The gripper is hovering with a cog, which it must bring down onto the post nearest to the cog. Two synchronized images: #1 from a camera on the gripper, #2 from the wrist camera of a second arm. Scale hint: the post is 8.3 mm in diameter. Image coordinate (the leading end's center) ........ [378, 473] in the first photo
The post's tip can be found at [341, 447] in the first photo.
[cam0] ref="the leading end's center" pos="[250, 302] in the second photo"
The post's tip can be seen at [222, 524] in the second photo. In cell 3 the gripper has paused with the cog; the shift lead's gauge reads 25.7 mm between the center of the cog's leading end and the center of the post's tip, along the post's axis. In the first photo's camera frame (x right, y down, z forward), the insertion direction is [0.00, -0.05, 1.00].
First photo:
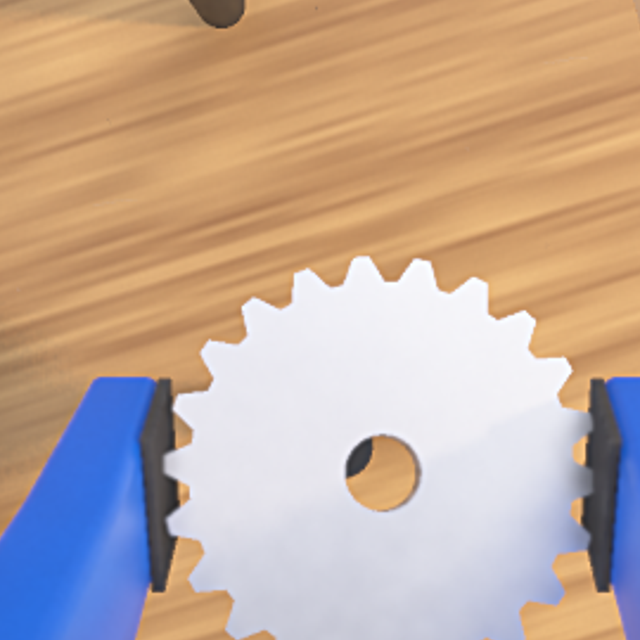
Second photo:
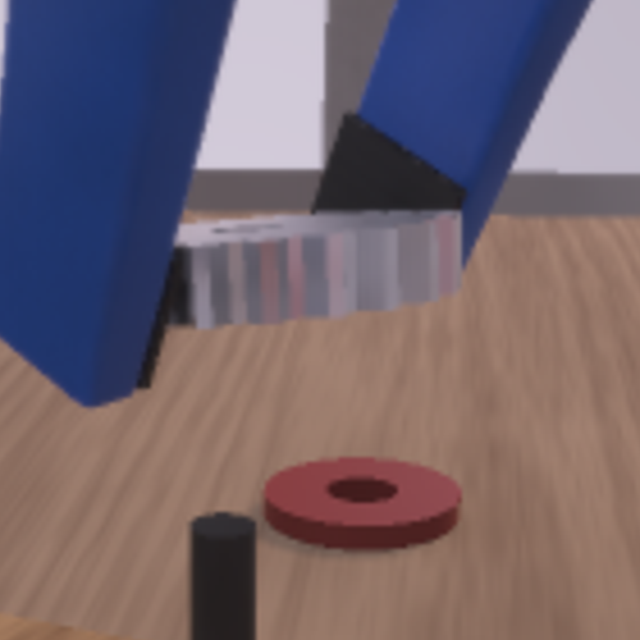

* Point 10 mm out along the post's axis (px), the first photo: [339, 456]
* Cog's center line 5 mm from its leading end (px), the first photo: [381, 473]
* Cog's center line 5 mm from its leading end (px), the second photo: [247, 256]
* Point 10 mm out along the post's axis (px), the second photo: [222, 445]
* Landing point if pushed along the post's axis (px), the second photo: [248, 513]
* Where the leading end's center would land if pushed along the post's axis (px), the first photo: [378, 447]
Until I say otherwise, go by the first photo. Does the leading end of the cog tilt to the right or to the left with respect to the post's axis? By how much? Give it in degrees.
3° left
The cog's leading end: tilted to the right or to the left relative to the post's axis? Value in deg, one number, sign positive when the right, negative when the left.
-3
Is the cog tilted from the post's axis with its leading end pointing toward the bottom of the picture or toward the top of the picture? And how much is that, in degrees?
8° down
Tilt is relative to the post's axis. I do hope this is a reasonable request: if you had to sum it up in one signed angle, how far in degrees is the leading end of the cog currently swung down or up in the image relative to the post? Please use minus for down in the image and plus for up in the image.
-8°
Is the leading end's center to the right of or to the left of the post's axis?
Right
